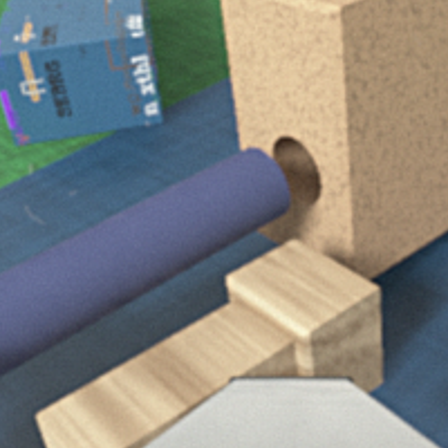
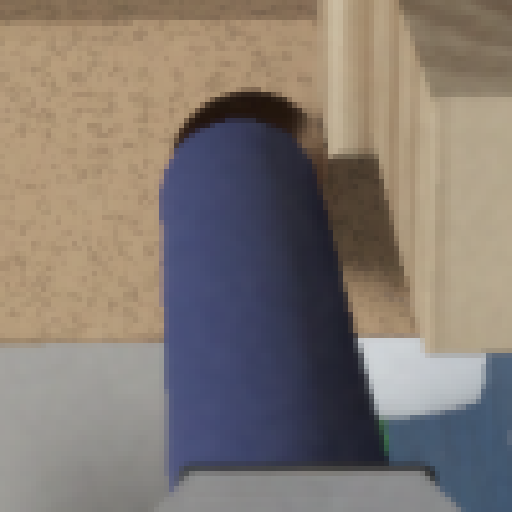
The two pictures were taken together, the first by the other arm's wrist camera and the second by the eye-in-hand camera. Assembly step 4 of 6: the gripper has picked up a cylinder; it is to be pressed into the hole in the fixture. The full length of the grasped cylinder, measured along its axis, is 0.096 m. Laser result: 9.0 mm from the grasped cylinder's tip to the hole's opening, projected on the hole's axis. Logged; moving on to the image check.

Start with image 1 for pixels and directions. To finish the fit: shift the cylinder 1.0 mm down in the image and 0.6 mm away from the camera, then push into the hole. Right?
Not yet. Swing the cylinder's back end 3° towards the camera, pivoting on its tip. Then make that move, and slide it straight in.
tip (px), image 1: [265, 181]
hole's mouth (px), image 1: [296, 170]
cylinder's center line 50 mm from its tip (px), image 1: [68, 288]
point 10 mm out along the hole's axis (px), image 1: [263, 187]
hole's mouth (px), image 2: [249, 164]
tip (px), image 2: [239, 195]
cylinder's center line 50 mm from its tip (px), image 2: [274, 444]
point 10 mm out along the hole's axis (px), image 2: [251, 198]
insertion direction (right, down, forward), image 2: [-0.05, -0.29, 0.95]
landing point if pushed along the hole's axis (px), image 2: [238, 165]
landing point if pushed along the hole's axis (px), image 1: [295, 166]
